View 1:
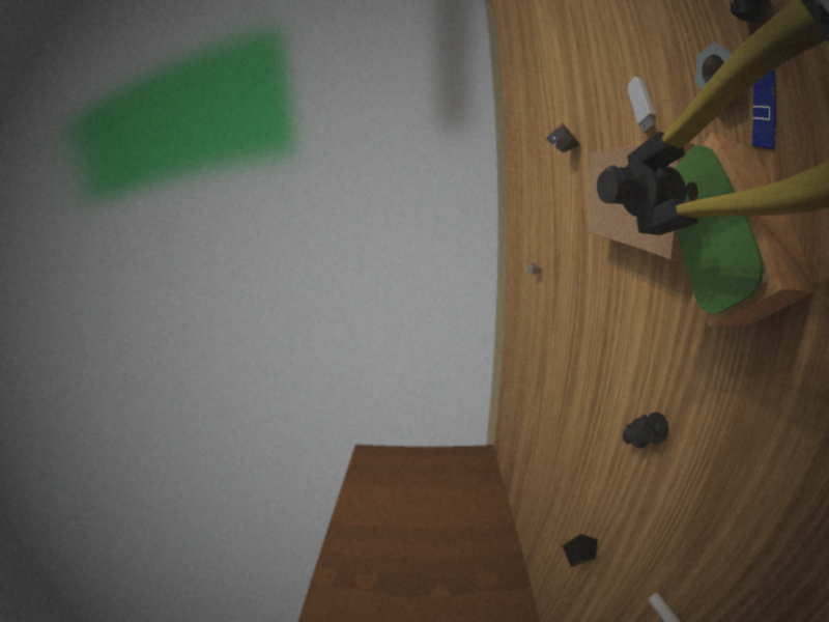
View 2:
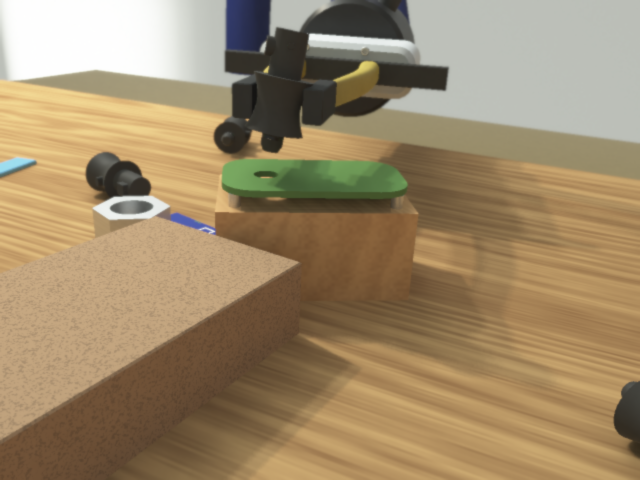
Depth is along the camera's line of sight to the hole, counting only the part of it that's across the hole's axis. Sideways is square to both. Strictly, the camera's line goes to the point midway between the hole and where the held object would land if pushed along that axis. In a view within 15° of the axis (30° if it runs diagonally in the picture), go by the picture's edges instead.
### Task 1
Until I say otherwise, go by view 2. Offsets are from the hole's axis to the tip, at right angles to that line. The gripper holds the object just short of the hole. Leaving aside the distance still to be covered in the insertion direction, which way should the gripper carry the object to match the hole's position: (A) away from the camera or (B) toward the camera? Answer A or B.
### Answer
A

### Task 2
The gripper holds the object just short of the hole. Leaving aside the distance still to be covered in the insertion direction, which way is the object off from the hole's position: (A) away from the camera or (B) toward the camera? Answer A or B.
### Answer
B

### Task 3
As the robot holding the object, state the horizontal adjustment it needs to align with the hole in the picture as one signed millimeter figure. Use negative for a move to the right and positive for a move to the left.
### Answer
+2 mm

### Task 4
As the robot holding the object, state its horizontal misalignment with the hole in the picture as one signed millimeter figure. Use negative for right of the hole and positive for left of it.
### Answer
-2 mm

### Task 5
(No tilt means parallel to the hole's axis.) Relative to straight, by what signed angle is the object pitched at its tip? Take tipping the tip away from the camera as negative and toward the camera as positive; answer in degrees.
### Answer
+6°

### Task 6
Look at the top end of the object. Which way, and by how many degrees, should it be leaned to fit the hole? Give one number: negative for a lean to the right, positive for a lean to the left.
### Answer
+10°

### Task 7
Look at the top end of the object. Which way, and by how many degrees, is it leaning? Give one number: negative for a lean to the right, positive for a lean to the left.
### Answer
-10°

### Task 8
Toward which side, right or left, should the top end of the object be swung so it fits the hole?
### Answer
left
